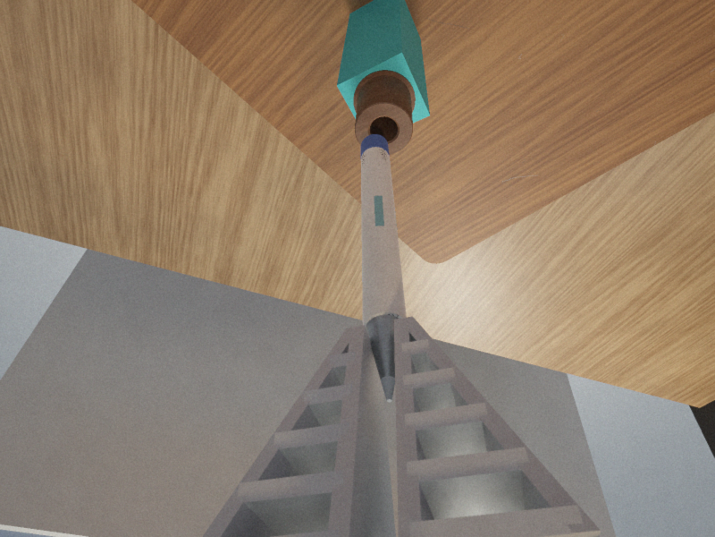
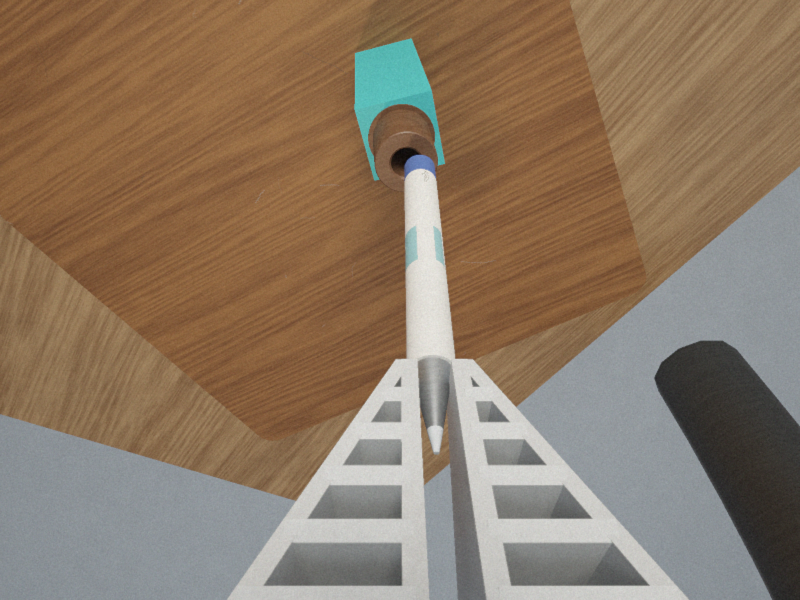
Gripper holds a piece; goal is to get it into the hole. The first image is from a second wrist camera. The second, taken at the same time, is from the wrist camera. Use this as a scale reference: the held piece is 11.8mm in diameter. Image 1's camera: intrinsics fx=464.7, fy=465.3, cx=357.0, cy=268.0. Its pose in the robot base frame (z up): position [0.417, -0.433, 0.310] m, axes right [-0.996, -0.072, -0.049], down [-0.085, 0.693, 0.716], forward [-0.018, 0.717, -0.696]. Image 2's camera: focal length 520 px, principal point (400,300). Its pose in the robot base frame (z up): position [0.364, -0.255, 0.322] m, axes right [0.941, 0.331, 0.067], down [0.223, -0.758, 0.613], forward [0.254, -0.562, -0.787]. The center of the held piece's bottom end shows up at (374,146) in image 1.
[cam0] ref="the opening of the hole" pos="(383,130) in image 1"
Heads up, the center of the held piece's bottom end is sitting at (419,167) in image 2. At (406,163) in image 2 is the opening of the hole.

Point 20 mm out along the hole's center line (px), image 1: (383,155)
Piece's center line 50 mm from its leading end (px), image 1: (378,212)
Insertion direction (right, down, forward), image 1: [0.05, -0.72, 0.70]
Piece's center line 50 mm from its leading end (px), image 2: (423,242)
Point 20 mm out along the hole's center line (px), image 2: (410,185)
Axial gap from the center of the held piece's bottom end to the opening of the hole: 0.84 cm
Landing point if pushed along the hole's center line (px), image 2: (417,159)
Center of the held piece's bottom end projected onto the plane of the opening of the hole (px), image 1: (374,135)
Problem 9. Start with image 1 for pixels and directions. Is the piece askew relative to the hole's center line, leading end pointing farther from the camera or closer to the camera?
Farther
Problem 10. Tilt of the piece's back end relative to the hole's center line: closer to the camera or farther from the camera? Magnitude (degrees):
Closer, 4.4°
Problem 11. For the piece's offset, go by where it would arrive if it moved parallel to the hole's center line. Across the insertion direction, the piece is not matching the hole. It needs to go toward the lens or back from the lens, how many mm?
Toward the lens, 2.7 mm.
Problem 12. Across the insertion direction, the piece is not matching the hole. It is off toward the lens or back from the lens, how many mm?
Back from the lens, 2.7 mm.
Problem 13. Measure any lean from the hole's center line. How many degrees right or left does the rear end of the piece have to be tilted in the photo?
2.8° left.
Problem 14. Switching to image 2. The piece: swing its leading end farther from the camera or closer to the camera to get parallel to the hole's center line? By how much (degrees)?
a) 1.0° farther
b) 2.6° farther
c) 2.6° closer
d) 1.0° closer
b
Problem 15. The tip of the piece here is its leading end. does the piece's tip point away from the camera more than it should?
no
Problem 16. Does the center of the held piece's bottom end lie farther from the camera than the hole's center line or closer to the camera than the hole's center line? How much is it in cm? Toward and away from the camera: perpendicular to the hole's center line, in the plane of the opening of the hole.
Closer, 0.07 cm
